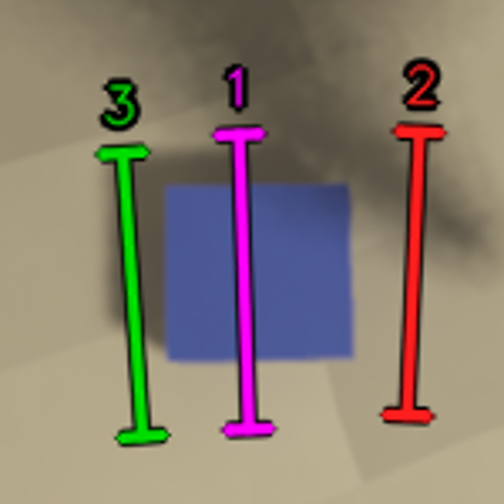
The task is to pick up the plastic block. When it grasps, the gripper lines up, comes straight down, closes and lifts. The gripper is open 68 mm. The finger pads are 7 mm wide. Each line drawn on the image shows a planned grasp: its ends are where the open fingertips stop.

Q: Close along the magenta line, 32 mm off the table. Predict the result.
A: It's held firmly, and lifts cleanly.
